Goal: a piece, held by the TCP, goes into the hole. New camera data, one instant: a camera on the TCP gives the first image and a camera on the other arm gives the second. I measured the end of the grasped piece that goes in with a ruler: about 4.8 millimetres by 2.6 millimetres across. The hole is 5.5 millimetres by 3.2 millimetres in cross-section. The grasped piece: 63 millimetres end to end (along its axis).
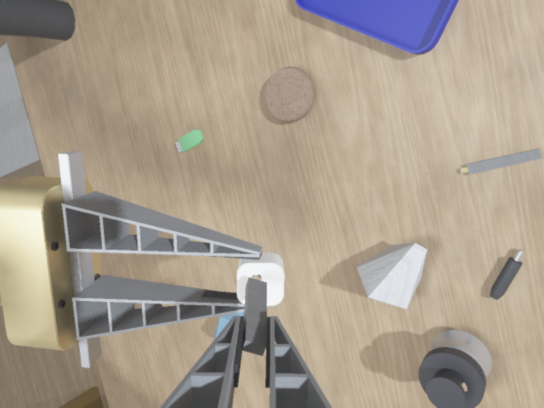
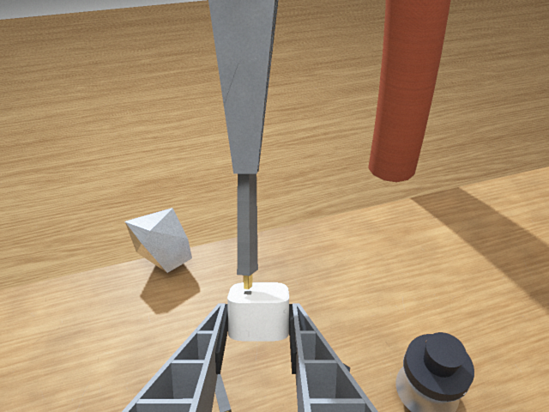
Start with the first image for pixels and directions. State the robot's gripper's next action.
Twist the piece 17° anticlockwise, as seen from its tail end. Then guide it straight in.
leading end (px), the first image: [256, 278]
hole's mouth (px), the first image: [256, 277]
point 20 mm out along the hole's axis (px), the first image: [255, 294]
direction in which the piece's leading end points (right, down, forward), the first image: [-0.02, -0.25, 0.97]
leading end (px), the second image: [247, 287]
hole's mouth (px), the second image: [247, 292]
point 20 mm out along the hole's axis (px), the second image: [247, 244]
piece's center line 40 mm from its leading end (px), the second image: [247, 189]
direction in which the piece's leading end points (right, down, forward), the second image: [0.00, 0.99, 0.10]
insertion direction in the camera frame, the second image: [0.00, 0.99, 0.12]
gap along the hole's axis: 2.0 mm
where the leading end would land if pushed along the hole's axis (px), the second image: [247, 292]
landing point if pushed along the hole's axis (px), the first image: [256, 277]
